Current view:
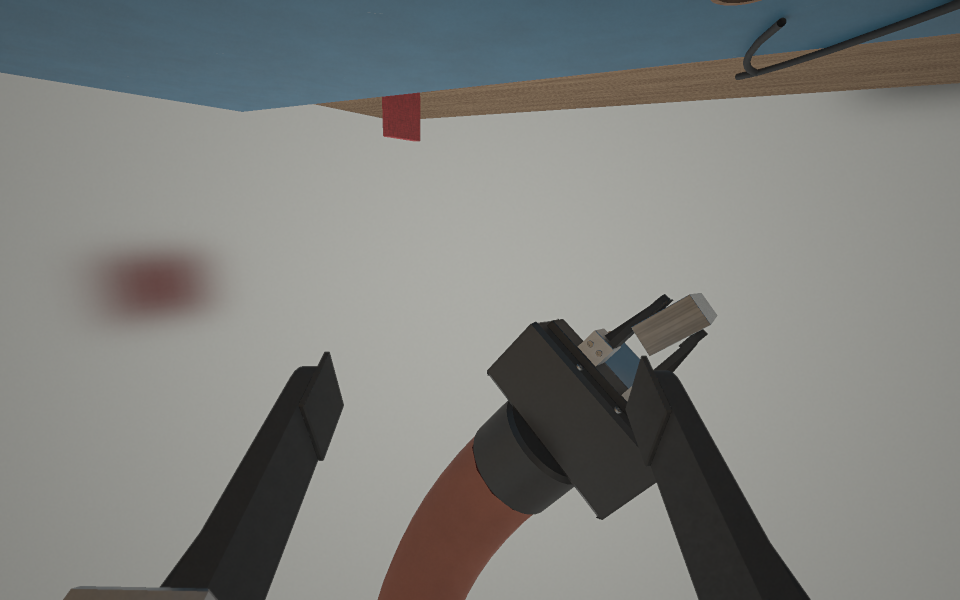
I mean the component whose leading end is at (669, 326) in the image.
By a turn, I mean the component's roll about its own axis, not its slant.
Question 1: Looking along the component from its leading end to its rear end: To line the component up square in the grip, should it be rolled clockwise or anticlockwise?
anticlockwise
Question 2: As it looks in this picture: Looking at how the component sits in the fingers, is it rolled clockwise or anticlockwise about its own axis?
clockwise
